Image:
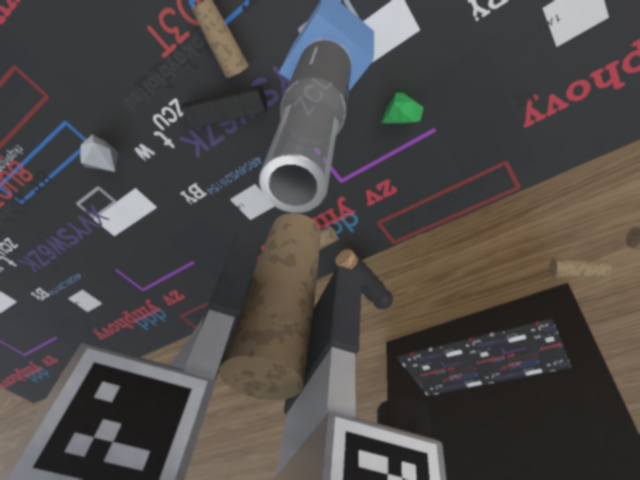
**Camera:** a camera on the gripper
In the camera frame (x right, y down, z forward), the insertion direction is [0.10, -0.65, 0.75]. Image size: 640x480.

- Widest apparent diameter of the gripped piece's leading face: 49 px
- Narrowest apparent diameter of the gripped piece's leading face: 36 px
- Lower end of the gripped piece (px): (296, 232)

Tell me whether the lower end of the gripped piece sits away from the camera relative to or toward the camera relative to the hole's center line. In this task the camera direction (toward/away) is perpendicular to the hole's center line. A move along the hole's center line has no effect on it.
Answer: Toward

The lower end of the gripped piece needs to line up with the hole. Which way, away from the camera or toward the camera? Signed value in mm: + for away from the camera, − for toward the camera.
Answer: 5
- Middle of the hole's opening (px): (292, 185)
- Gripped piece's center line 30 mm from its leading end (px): (270, 337)

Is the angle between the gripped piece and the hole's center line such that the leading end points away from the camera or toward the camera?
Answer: Toward

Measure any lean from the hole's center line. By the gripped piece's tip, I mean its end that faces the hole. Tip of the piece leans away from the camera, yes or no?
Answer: No
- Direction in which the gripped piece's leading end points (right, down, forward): [0.12, -0.68, 0.72]
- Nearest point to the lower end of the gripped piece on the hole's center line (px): (277, 243)

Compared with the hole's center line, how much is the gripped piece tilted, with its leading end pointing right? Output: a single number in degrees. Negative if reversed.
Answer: 0
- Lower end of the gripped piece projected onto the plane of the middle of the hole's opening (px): (309, 174)
